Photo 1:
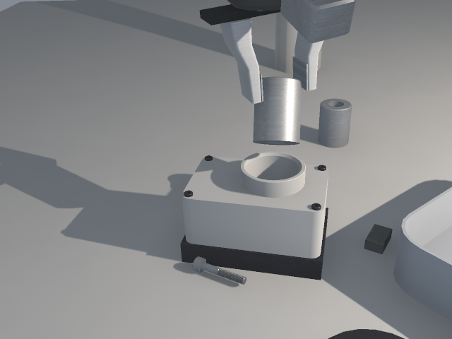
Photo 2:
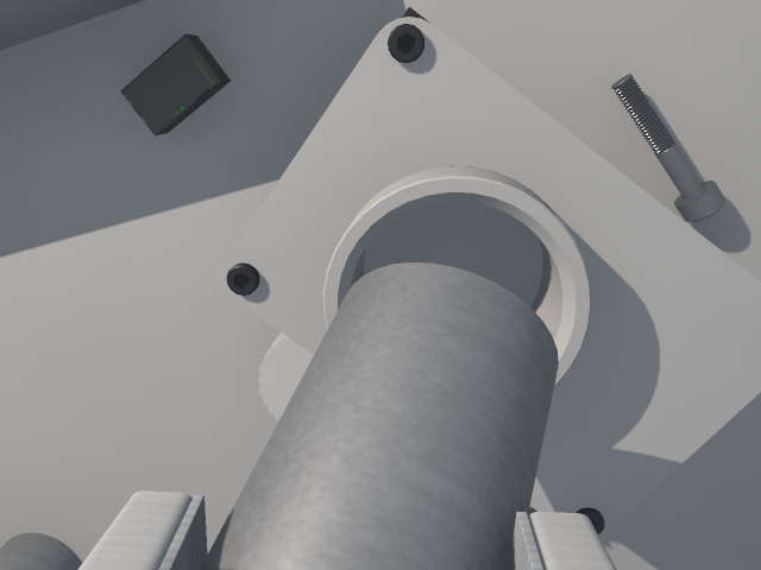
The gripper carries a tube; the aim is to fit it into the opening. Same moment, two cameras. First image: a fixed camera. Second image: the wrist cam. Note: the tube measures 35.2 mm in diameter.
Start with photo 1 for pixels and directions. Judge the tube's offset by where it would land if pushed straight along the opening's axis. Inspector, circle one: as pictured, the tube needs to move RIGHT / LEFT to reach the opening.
Left

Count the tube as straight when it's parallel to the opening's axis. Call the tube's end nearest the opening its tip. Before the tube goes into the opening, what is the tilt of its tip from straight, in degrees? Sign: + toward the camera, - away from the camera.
+32°

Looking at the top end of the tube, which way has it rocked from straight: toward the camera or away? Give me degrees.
Away from the camera, 32°

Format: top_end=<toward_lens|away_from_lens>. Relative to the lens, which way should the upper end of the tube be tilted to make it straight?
top_end=toward_lens
